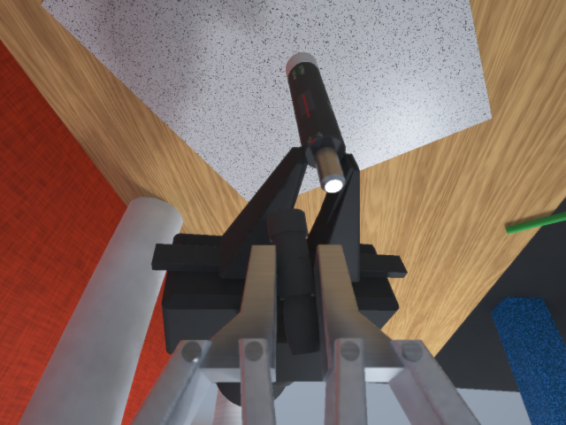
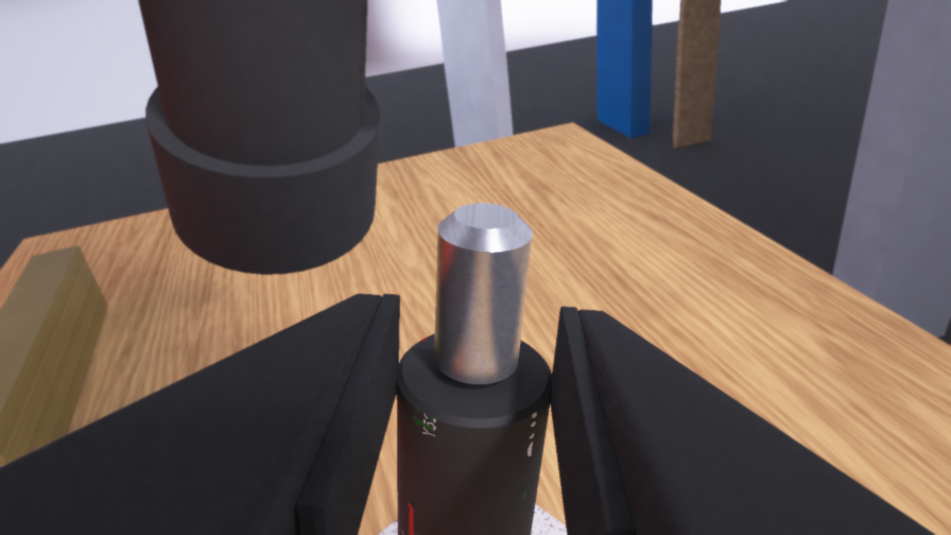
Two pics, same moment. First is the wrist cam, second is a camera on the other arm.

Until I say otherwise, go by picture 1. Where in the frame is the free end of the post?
[333, 186]
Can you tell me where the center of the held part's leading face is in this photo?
[285, 215]
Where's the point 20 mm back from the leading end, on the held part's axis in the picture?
[293, 271]
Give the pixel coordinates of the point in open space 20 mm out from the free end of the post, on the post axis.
[346, 232]
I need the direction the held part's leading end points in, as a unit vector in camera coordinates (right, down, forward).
[-0.13, -0.92, 0.37]
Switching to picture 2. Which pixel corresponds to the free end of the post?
[486, 215]
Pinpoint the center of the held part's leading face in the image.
[277, 207]
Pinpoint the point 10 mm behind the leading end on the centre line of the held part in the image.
[265, 81]
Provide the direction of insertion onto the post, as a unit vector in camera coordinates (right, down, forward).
[-0.06, 0.88, 0.48]
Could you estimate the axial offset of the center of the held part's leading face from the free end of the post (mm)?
4.8
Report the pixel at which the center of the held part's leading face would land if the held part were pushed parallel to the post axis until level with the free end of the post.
[283, 266]
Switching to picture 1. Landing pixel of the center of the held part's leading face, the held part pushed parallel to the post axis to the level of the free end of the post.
[284, 205]
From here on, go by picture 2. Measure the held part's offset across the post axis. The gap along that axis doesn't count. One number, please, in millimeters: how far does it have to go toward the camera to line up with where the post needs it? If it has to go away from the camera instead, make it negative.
-9.5 mm
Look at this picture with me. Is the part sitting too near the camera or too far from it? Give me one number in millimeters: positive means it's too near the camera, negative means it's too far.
+9.5 mm
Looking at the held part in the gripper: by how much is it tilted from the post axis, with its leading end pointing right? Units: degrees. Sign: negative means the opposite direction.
-4
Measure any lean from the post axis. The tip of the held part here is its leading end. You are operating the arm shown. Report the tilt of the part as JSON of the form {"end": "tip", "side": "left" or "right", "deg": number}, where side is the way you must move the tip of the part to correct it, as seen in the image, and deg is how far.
{"end": "tip", "side": "right", "deg": 4}
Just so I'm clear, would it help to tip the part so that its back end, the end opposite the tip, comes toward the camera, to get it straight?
No
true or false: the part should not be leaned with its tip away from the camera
true
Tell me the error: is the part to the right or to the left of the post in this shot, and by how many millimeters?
To the left, 16.7 millimeters
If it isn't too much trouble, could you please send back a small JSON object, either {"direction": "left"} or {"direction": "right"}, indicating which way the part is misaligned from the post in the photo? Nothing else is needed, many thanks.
{"direction": "left"}
